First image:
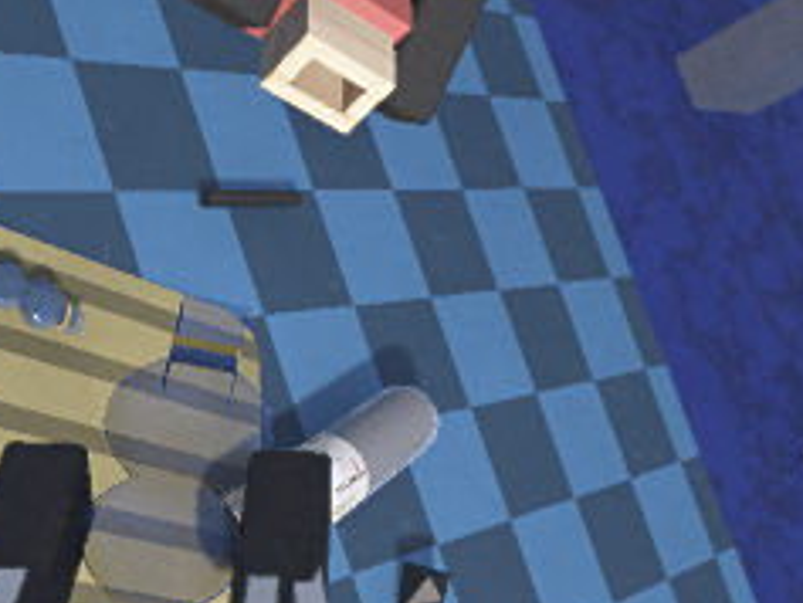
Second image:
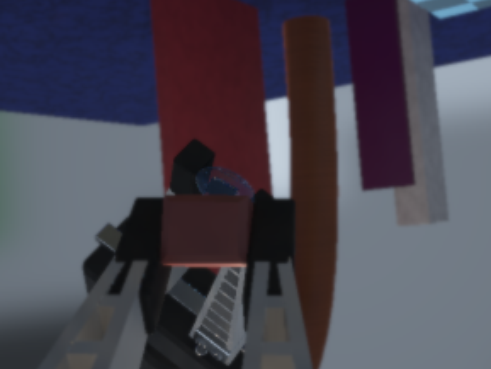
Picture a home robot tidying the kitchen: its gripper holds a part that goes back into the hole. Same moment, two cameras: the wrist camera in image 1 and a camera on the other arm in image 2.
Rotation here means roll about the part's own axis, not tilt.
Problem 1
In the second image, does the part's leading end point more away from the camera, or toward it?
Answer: Toward
